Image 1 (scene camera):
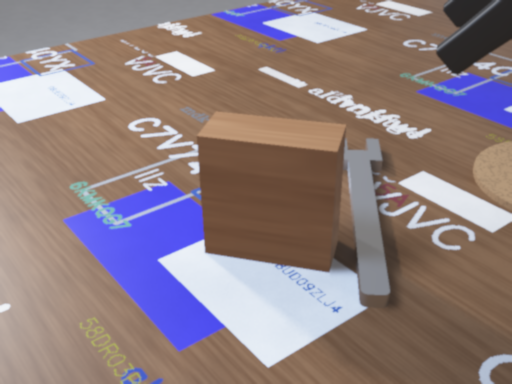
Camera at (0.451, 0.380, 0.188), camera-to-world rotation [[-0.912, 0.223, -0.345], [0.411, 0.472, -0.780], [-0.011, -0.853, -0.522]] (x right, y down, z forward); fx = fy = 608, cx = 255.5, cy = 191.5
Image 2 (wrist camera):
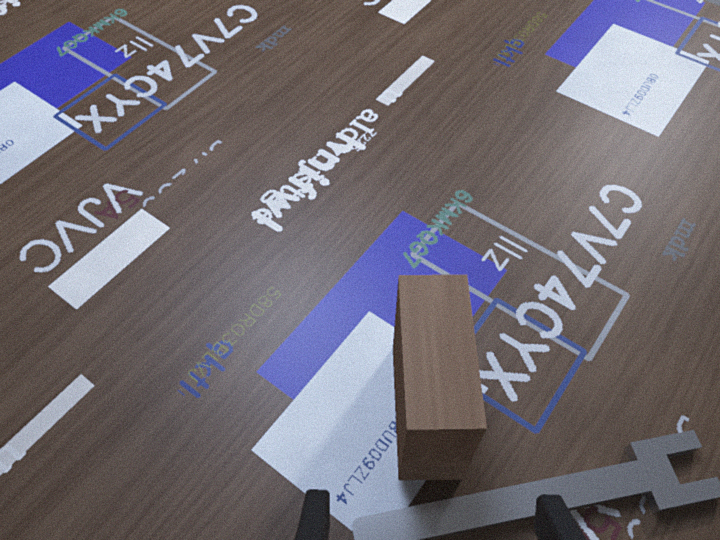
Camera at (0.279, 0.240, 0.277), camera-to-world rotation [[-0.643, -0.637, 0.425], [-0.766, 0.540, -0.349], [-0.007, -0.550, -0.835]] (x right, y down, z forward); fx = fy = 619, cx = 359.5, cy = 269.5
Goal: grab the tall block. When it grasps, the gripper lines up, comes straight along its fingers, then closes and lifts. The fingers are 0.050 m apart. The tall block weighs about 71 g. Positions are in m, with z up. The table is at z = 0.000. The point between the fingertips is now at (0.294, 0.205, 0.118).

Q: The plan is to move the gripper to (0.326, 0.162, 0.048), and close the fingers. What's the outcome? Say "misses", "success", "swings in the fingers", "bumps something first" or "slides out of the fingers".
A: success

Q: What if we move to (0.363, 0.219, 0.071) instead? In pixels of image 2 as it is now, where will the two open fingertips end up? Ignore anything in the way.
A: (182, 408) and (325, 410)
